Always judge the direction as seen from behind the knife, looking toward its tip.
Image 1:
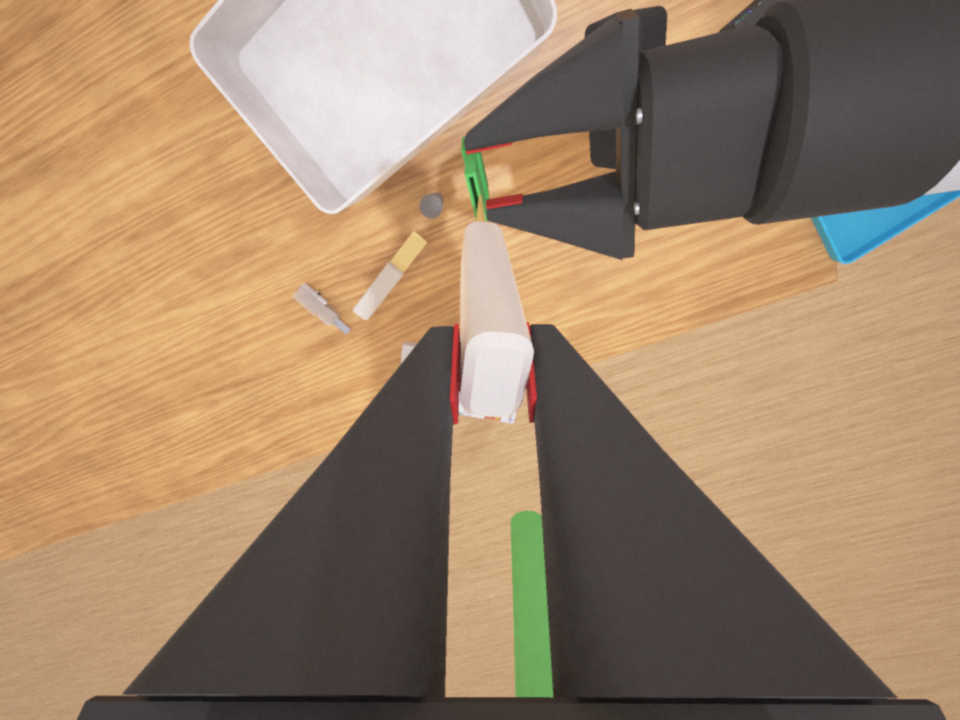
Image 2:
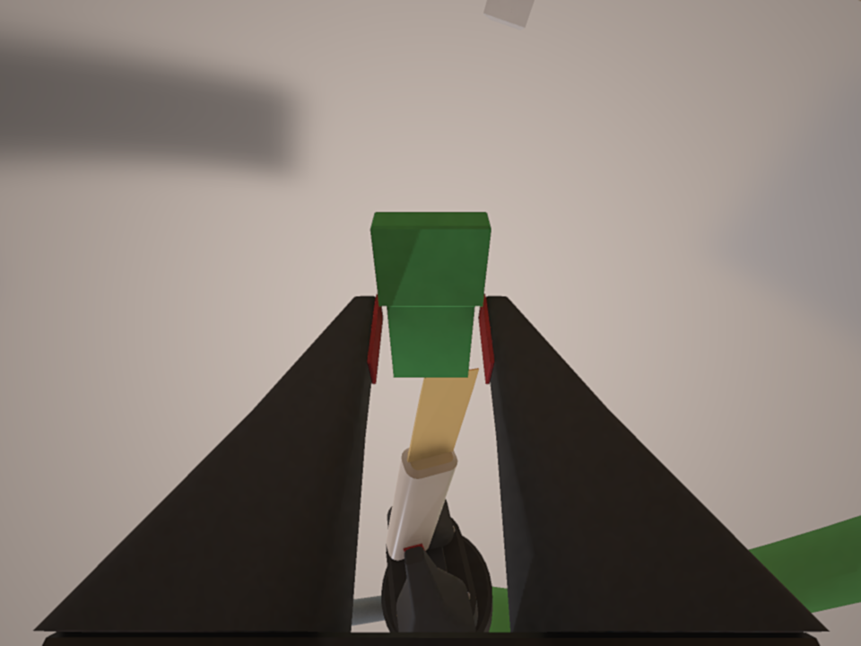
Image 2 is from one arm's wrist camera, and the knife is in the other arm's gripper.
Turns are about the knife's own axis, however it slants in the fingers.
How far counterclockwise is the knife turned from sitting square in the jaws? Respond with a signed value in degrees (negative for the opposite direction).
-9
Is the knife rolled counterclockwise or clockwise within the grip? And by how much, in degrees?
9° clockwise
